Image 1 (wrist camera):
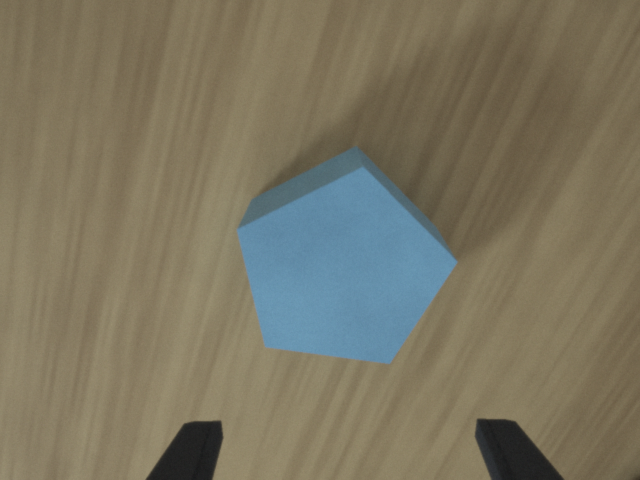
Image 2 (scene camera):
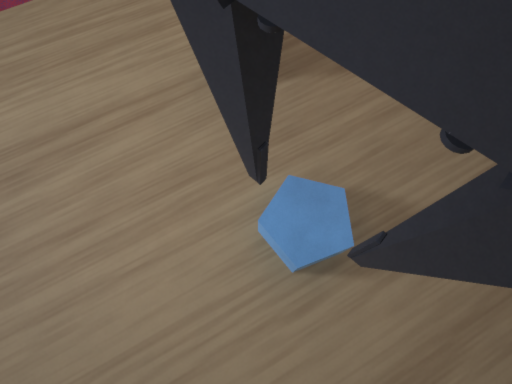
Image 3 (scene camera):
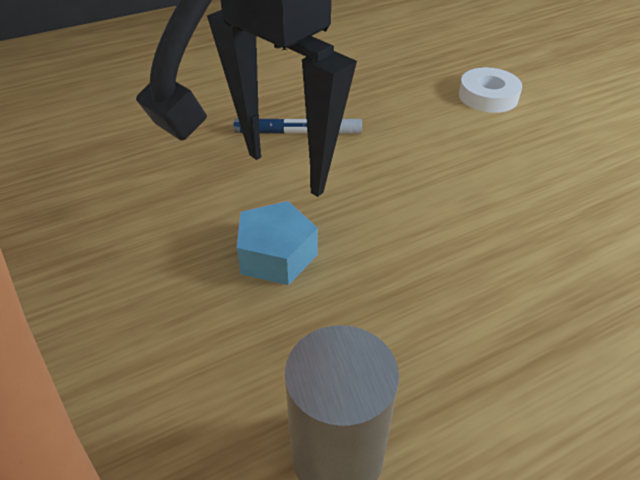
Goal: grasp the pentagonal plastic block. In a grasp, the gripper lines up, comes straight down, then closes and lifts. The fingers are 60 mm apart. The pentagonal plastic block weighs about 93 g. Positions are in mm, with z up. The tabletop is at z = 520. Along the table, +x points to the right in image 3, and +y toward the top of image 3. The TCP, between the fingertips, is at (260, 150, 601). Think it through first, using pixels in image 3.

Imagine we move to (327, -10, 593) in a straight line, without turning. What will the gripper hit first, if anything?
Path of the gripper's tip: (285, 174) to (384, 353)
Height above the table: 81 mm to 73 mm
Nothing is in the way.
Answer: Nothing
